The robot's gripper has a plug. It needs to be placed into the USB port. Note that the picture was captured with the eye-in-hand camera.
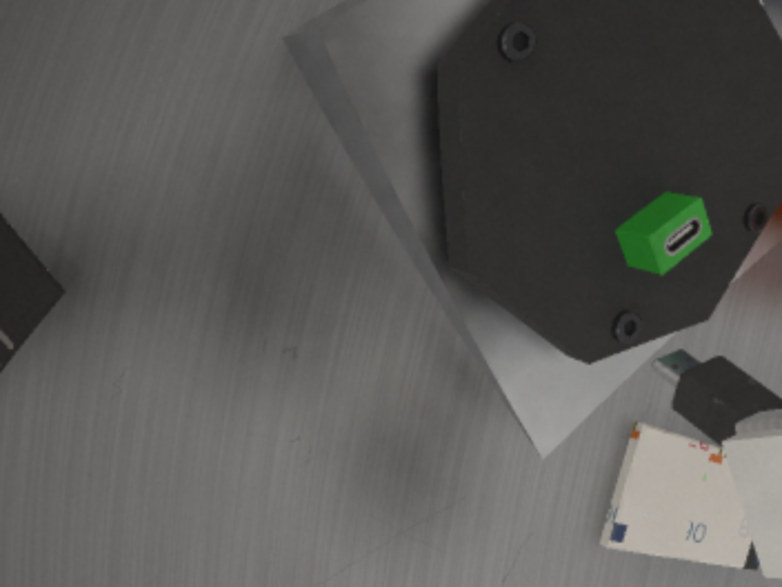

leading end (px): (666, 358)
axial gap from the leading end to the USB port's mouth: 8 mm
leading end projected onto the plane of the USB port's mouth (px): (636, 348)
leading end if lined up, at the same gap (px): (714, 243)
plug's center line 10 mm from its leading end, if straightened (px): (709, 374)

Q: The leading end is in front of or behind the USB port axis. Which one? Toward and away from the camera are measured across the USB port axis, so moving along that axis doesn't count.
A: in front

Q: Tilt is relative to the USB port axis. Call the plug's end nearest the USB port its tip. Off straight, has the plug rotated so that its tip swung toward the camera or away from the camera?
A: Toward the camera

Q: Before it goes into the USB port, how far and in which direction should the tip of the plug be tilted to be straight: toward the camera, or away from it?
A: 10.7° away from the camera

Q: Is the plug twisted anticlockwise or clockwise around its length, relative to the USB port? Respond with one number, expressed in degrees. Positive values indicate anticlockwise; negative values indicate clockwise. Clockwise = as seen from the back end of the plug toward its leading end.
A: -23.2

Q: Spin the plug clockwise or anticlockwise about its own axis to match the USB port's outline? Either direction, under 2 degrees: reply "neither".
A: anticlockwise

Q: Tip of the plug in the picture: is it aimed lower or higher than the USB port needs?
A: higher

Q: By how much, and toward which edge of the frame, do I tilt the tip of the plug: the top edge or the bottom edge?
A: 15.9° toward the bottom edge
